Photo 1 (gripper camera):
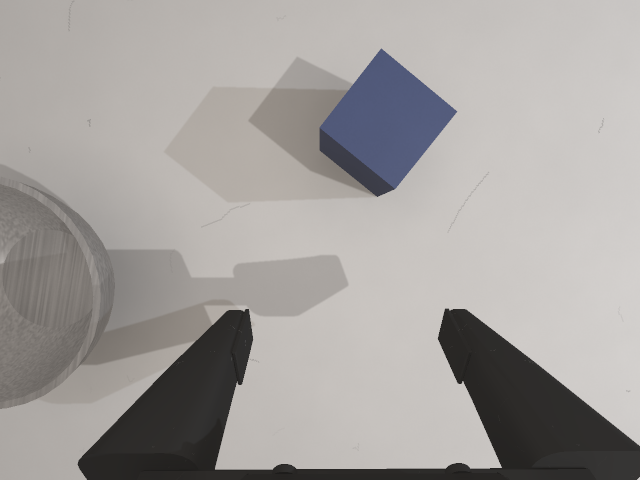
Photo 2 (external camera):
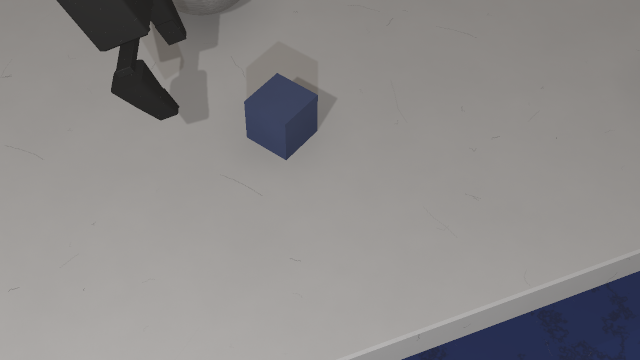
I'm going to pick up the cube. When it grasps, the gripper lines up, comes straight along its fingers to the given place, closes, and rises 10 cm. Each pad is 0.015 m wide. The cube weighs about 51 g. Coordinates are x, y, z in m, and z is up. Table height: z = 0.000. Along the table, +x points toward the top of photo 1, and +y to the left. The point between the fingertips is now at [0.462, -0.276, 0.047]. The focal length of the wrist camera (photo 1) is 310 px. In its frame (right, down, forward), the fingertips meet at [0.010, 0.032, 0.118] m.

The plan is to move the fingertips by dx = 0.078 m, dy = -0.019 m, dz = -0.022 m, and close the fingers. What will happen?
It's held firmly, and lifts cleanly.

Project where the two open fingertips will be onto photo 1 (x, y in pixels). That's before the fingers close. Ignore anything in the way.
[302, 131] and [467, 131]
